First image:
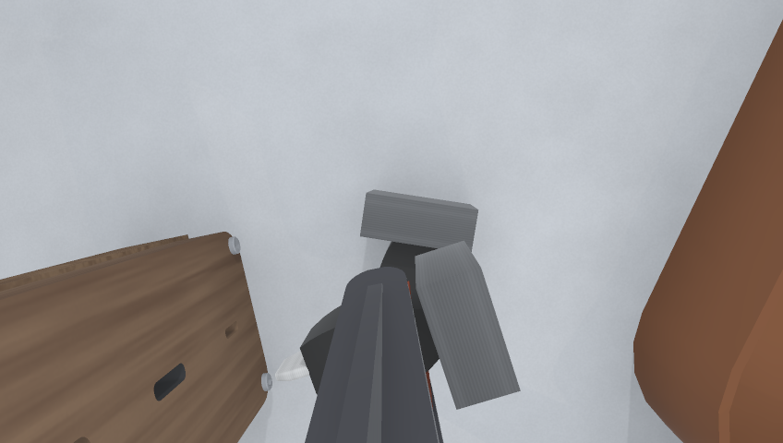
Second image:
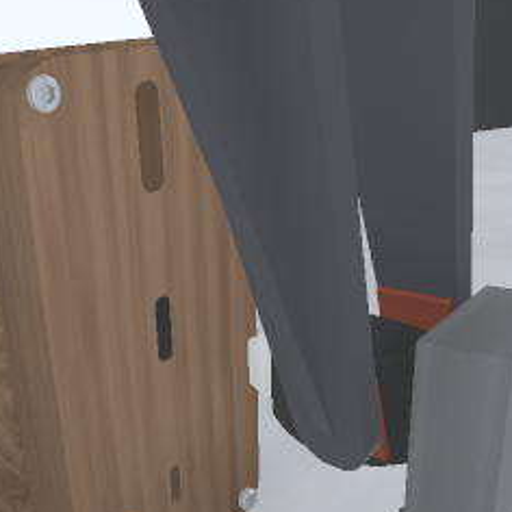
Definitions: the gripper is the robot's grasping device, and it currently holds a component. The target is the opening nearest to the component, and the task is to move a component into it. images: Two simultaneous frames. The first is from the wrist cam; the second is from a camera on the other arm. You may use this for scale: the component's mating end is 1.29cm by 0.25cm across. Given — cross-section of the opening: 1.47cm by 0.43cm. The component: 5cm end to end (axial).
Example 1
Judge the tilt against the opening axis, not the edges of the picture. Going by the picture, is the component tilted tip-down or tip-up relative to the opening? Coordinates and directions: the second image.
tip-down
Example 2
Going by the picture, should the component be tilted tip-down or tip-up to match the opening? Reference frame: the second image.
tip-up
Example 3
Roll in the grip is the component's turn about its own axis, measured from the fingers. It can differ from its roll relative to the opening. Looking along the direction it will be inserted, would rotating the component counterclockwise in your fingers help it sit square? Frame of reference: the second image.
Yes
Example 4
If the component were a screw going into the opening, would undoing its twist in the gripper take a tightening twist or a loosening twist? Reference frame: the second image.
It would take a loosening twist of 16 degrees.
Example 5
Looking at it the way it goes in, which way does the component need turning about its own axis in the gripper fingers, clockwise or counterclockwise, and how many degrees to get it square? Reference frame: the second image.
16° counterclockwise
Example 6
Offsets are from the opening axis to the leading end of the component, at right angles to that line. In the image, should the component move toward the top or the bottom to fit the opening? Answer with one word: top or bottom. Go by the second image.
top
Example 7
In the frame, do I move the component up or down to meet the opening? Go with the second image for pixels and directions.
up
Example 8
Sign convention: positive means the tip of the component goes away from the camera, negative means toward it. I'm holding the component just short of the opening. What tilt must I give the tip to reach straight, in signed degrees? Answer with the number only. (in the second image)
6
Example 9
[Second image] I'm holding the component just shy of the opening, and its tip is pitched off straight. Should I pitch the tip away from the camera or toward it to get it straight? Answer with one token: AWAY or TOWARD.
AWAY
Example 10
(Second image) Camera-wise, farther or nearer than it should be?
Nearer
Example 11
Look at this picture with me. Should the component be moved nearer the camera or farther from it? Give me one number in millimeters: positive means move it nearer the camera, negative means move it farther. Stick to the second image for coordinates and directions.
-2 mm
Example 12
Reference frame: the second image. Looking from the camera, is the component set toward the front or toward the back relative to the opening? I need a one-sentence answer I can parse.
It is set toward the front.
